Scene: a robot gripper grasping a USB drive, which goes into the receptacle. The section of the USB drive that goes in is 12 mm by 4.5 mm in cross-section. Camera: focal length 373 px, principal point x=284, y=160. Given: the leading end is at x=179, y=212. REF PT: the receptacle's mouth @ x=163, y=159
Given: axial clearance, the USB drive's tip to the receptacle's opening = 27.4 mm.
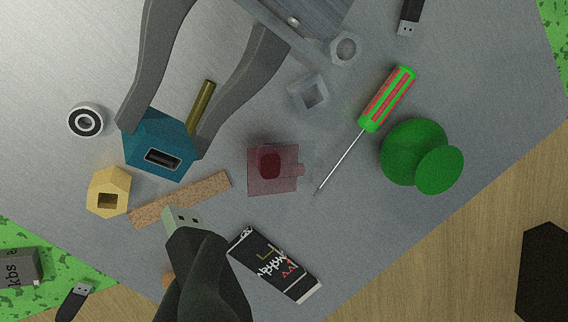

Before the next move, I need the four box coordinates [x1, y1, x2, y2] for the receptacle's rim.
[144, 147, 181, 170]

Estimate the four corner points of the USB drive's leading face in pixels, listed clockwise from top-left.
x=167, y=203, x=198, y=210, x=191, y=220, x=159, y=213

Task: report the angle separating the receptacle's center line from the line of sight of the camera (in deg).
33°

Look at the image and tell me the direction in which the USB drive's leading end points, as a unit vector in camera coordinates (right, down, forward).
[-0.47, -0.59, 0.66]

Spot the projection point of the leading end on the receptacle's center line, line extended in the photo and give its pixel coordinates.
x=176, y=203

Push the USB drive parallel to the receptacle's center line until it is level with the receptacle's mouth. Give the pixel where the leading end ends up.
x=166, y=167

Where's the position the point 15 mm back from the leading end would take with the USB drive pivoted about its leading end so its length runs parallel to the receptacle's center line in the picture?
x=188, y=243

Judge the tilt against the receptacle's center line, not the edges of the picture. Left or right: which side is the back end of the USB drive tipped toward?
Right

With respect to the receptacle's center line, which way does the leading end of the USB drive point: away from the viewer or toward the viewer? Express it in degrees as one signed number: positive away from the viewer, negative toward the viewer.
-6

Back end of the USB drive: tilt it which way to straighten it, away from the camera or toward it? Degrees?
Toward the camera, 6°

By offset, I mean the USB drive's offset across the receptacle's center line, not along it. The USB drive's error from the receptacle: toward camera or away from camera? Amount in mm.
Away from camera, 4 mm.

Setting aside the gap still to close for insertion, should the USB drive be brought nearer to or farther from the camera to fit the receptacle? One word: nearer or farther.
nearer
